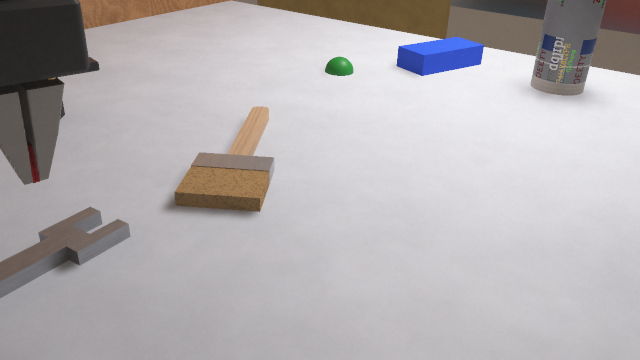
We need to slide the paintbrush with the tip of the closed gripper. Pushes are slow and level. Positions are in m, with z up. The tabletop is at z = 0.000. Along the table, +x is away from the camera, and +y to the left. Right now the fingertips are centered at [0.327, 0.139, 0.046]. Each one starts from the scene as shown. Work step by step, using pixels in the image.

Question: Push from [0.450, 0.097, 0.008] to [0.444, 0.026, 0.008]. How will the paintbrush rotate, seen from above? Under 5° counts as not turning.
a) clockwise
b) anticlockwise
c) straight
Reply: Center of mass: [236, 162]
Path: [151, 154] to [230, 159]
Looking along the push, its line passes 0.001 m left of the center of mass.
That leaves almost no lever to turn it.
Answer: c

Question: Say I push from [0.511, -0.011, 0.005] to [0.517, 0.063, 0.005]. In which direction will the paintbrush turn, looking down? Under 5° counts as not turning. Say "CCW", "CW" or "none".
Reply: Center of mass: [236, 162]
Path: [277, 134] to [203, 129]
Looking along the push, its line passes 0.070 m right of the center of mass.
Pushing on the right turns it counterclockwise.
Answer: CCW

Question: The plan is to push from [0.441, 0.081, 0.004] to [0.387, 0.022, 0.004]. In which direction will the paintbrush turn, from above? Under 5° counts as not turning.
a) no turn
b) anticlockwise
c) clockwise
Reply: Center of mass: [236, 162]
Path: [167, 163] to [226, 195]
Looking along the push, its line passes 0.042 m right of the center of mass.
Pushing on the right turns it counterclockwise.
Answer: b

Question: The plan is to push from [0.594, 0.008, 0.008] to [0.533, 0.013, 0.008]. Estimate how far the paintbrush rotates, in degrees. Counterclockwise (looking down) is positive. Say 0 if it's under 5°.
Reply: Center of mass: [236, 162]
Path: [266, 101] to [255, 122]
The line of the push goes through the center of mass.
That leaves almost no lever to turn it.
Answer: 0

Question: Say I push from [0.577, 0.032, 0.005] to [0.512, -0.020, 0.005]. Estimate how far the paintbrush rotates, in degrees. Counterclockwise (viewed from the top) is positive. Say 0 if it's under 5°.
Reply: Center of mass: [236, 162]
Path: [242, 108] to [287, 133]
Looking along the push, its line passes 0.075 m left of the center of mass.
Pushing on the left turns it clockwise.
Answer: -27

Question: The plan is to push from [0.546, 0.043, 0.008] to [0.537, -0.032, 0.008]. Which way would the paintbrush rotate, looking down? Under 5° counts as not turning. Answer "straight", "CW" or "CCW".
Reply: Center of mass: [236, 162]
Path: [227, 116] to [300, 122]
Looking along the push, its line passes 0.100 m left of the center of mass.
Pushing on the left turns it clockwise.
Answer: CW

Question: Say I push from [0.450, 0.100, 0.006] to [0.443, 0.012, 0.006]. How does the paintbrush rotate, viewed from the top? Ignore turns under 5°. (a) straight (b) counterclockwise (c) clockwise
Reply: Center of mass: [236, 162]
Path: [147, 156] to [247, 163]
Looking along the push, its line passes 0.001 m left of the center of mass.
That leaves almost no lever to turn it.
Answer: a
